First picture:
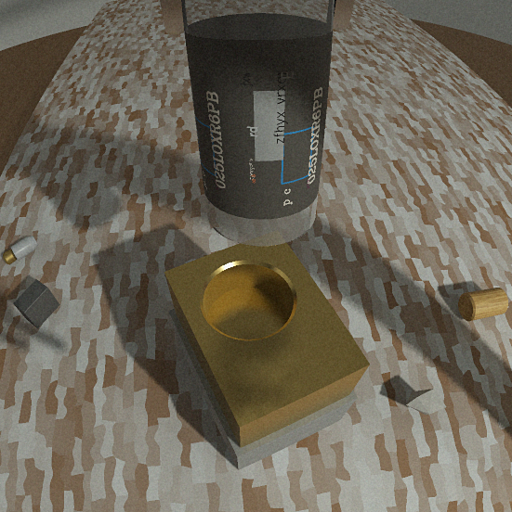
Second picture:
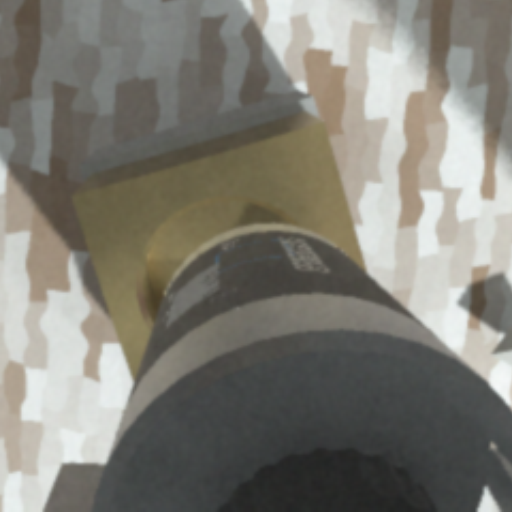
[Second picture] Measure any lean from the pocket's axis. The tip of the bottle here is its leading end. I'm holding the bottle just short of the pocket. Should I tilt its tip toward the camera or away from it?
Toward the camera.

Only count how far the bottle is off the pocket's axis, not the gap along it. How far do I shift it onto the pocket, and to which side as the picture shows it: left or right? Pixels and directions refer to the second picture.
9 mm to the left

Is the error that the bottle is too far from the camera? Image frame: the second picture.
No

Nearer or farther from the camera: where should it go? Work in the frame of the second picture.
farther
